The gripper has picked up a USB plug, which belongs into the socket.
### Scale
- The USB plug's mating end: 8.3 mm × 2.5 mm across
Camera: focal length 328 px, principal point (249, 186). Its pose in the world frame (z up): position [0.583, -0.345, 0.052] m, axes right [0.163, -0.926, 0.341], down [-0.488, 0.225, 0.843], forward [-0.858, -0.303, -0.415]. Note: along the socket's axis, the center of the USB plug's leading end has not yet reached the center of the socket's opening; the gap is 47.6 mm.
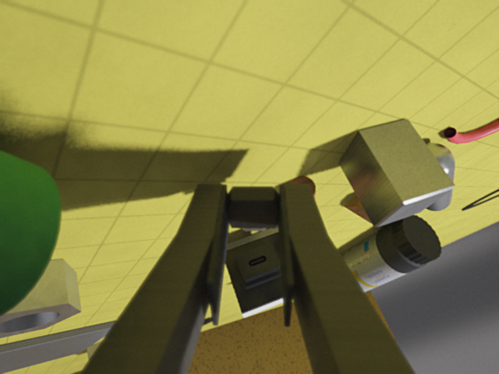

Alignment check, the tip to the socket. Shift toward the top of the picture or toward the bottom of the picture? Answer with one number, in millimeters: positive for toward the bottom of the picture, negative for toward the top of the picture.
0.7
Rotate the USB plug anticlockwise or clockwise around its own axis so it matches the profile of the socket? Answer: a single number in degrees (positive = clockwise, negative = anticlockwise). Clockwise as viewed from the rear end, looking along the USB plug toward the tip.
-21
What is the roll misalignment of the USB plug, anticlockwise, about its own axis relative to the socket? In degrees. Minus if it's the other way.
-21
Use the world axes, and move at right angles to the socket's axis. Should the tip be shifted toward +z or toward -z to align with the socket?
+z
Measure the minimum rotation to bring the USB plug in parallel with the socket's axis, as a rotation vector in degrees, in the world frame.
[0, 0, 1]
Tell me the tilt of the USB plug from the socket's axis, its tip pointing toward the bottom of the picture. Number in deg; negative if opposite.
0
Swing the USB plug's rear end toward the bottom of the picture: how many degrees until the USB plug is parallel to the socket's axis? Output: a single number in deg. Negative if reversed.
0
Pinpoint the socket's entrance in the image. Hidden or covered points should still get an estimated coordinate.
(257, 260)
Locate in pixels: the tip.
(254, 227)
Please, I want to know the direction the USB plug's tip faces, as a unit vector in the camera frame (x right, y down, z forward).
[0.03, 0.44, 0.90]
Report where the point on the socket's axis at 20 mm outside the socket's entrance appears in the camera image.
(256, 250)
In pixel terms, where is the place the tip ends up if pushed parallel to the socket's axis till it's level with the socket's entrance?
(256, 259)
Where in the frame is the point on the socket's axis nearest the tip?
(255, 229)
